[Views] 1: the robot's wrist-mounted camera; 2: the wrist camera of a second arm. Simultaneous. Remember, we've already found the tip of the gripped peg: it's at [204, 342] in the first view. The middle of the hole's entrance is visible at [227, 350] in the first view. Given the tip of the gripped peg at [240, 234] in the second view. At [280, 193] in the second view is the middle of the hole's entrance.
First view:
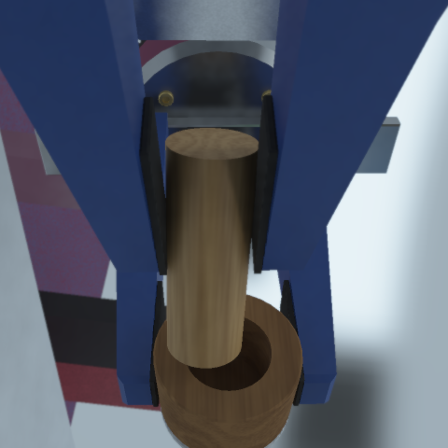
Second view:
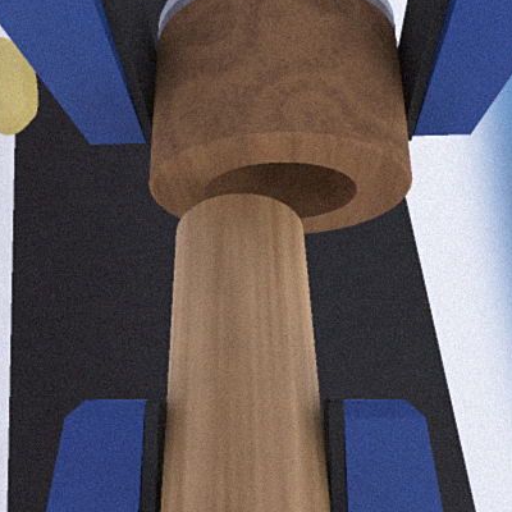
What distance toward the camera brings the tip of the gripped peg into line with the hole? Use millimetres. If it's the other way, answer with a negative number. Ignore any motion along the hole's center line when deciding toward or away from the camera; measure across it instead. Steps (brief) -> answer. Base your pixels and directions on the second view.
The second view: leading end at [240, 234], hole at [280, 193]
The first view: leading end at [204, 342], hole at [227, 350]
Let g be the gap along the axis, d the offset away from the second view's camera, and s the offset to the right in the second view
s ≈ -4.7 mm
In the second view it looks 4.6 mm out along the axis: 0.93 g + 0.37 d + 0.01 s = 4.6
In the first view it looks 1.3 mm out along the axis: 0.51 g - 0.86 d + 0.05 s = 1.3
Solving: g = 4.6 mm, d = 1.0 mm
Final answer: 1.0

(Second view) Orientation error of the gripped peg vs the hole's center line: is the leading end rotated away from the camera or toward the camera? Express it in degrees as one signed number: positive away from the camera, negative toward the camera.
18

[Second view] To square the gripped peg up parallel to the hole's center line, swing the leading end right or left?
right
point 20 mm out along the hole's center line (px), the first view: [231, 291]
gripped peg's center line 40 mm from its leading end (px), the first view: [212, 143]
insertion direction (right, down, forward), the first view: [0.00, 0.63, 0.78]
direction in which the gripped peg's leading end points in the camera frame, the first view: [-0.03, 0.84, 0.54]
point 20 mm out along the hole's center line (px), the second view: [285, 371]
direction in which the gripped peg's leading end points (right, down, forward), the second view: [-0.03, -0.71, 0.70]
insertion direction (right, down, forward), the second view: [-0.01, -0.90, 0.44]
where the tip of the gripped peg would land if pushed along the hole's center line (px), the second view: [240, 197]
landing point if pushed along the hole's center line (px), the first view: [204, 354]

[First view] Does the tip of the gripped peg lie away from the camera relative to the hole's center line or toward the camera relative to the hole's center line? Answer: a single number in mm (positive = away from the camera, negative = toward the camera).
-1.0

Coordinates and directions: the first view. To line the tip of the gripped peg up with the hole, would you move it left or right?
right
